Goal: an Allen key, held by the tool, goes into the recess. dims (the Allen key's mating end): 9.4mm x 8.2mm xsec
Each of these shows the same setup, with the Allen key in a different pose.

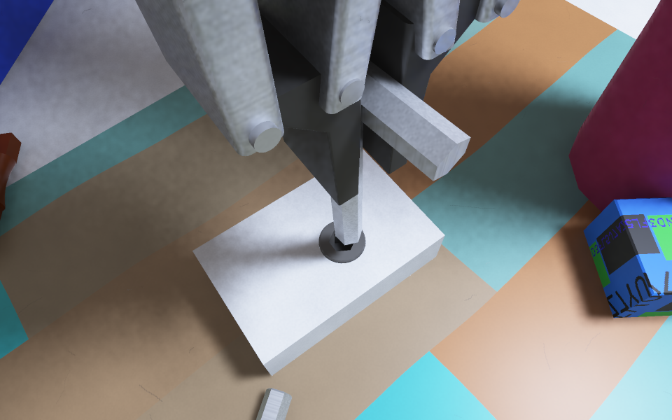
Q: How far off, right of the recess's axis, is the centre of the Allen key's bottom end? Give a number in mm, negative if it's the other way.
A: 2.4
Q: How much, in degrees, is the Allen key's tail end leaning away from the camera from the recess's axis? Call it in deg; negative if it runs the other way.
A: -4
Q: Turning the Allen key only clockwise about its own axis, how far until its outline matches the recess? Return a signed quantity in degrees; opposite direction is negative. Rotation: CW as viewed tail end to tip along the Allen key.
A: 7
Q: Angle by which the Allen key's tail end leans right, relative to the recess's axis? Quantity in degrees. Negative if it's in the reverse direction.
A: -2
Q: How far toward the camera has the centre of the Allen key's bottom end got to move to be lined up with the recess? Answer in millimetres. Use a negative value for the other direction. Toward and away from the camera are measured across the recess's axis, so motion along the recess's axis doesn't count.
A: -2.8
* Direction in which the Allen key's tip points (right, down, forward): [0.05, 0.44, 0.90]

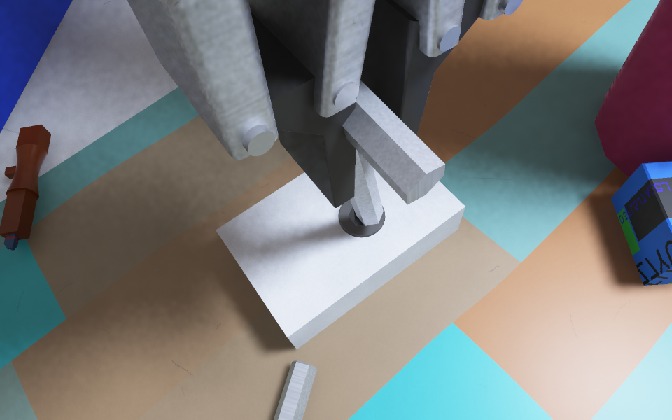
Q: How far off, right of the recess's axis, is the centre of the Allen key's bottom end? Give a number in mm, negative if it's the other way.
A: 3.1
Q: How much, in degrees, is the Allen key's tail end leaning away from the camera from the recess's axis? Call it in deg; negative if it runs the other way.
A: -9
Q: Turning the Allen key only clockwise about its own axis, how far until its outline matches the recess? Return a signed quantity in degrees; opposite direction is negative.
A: 0
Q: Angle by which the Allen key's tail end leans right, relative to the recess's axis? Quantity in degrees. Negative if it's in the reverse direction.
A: -5
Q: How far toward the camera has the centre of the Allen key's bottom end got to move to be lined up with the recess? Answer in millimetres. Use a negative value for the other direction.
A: -4.3
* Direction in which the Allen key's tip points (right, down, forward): [0.17, 0.32, 0.93]

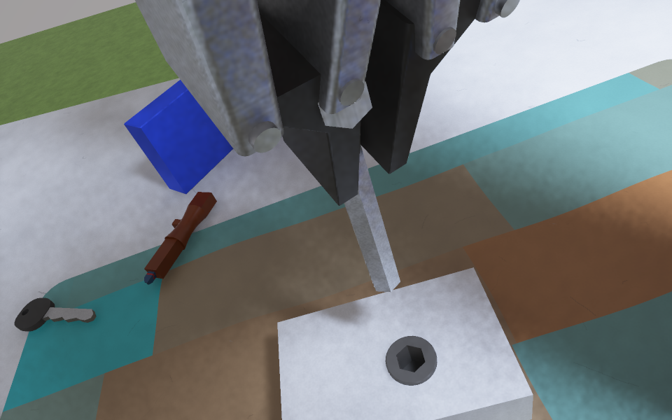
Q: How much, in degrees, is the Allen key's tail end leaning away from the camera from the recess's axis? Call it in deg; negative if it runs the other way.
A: 2
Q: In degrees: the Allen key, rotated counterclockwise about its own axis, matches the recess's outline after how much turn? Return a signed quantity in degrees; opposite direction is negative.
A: -7
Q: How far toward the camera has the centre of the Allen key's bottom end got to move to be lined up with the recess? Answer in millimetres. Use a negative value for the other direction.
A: 12.7
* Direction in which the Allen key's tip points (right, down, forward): [0.27, 0.71, 0.65]

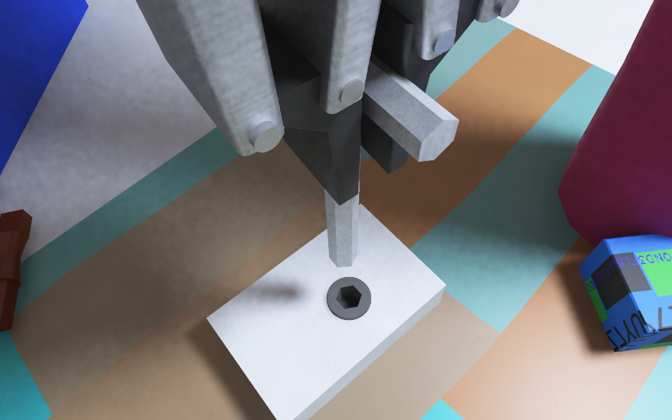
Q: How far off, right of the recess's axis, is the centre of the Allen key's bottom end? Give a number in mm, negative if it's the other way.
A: -0.9
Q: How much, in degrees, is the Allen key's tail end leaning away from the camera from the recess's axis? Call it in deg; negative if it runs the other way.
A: 3
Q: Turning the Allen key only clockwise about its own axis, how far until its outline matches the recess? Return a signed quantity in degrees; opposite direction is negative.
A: -4
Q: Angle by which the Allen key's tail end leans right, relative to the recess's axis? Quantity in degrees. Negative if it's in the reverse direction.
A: 2
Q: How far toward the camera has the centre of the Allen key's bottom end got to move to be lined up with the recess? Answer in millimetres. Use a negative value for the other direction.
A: 3.1
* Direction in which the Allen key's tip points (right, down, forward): [0.02, 0.57, 0.82]

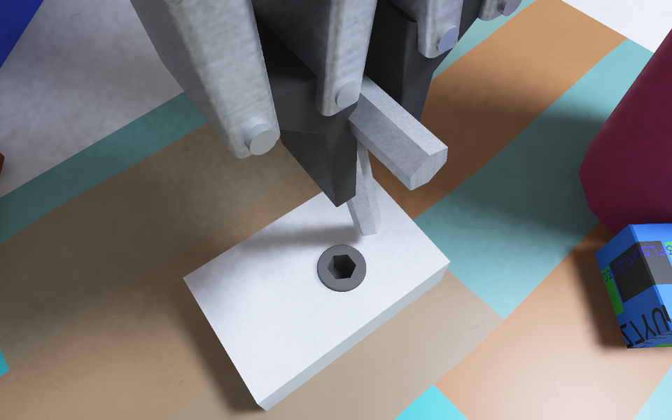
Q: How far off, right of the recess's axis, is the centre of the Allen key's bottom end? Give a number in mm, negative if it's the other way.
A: 8.5
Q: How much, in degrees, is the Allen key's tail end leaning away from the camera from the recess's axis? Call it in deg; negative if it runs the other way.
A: -7
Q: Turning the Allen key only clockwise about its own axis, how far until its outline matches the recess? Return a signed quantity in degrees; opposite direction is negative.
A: 2
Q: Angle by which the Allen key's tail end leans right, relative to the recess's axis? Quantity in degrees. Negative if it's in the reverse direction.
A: -8
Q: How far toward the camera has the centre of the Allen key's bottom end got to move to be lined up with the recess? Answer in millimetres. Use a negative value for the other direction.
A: 13.2
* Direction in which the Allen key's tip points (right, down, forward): [0.16, 0.39, 0.91]

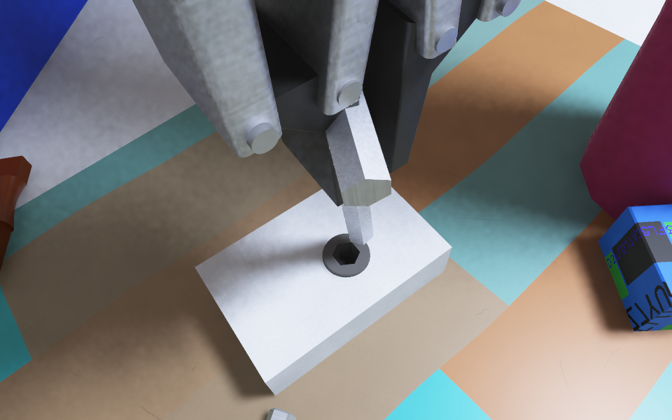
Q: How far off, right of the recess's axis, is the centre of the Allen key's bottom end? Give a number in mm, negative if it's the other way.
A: 5.5
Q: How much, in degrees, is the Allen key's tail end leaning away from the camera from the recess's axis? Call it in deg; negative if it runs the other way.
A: -7
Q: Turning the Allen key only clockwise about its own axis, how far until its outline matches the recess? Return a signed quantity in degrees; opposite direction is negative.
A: -24
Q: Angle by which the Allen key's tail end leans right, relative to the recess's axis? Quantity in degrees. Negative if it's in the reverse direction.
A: -4
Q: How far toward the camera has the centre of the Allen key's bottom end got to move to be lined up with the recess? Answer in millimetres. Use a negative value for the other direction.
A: 2.3
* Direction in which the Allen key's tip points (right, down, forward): [0.12, 0.44, 0.89]

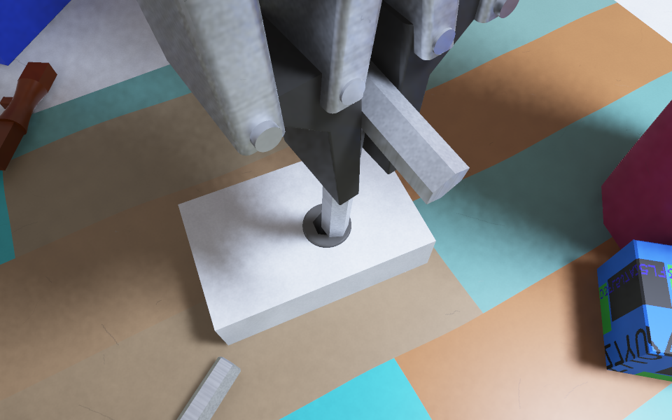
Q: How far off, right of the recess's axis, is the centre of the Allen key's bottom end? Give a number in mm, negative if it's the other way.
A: 2.7
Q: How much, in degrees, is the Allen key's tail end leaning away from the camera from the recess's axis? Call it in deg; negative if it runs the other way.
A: -7
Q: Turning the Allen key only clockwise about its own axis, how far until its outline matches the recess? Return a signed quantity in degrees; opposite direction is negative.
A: 13
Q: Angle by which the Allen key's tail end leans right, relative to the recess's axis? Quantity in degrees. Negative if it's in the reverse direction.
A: 3
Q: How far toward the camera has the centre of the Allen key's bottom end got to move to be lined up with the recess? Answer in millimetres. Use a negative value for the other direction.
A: -1.9
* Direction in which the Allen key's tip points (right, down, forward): [-0.04, 0.39, 0.92]
